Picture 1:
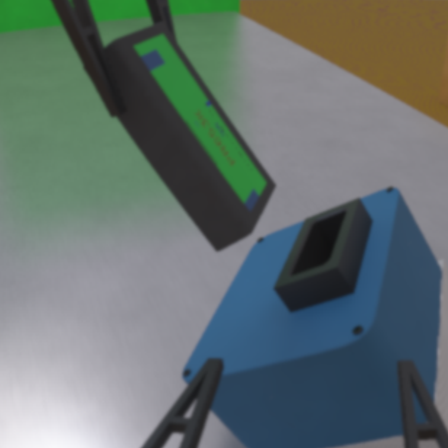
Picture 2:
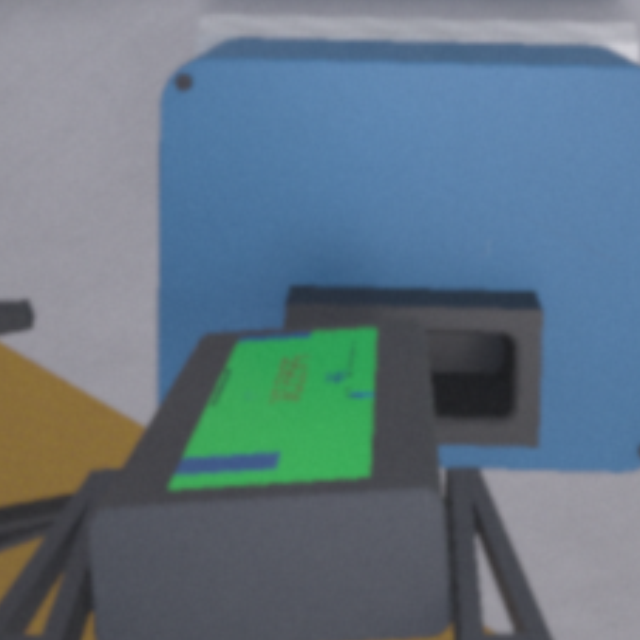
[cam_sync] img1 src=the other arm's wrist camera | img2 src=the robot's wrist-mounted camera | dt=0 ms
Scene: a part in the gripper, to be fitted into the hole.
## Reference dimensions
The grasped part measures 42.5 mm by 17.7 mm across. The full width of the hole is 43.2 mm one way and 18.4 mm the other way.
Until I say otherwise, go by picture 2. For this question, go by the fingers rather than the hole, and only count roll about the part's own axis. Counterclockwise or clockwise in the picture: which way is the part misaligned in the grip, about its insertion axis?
counterclockwise
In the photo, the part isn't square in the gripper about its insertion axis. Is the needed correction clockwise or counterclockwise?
Clockwise
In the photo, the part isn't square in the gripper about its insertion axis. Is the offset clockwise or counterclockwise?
Counterclockwise
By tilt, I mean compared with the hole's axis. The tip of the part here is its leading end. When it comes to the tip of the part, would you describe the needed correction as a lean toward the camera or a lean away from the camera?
Toward
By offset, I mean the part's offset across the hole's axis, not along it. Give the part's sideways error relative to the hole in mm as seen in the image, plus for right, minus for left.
-19.5 mm
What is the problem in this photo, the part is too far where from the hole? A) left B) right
A
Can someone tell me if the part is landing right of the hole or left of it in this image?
It's landing left of it.
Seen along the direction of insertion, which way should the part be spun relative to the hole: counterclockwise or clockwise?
It should be spun clockwise.
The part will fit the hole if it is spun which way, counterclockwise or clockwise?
clockwise
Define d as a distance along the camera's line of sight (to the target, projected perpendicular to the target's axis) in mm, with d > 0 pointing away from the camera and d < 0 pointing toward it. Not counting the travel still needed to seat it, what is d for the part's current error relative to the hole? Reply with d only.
-10.0
